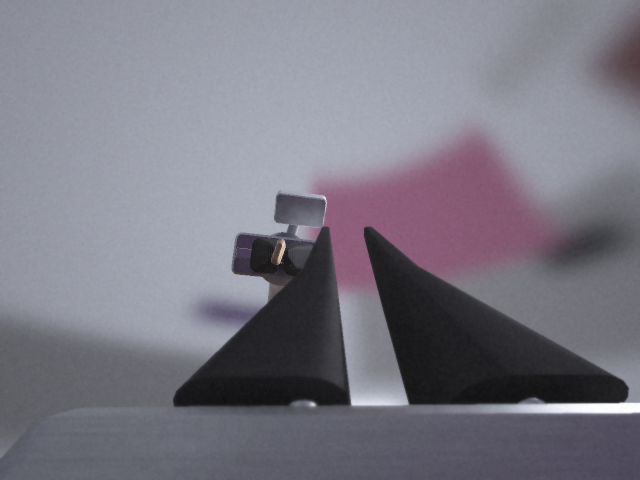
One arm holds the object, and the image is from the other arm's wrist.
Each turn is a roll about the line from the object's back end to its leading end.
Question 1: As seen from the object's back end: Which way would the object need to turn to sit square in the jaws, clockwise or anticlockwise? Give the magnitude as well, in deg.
13 degrees clockwise

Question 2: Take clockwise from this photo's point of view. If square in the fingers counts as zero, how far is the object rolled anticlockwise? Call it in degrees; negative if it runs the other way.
-13

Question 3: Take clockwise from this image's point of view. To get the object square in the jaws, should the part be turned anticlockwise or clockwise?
Anticlockwise

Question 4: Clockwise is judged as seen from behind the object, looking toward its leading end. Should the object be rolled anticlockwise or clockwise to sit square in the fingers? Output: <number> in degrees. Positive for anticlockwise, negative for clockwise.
-13
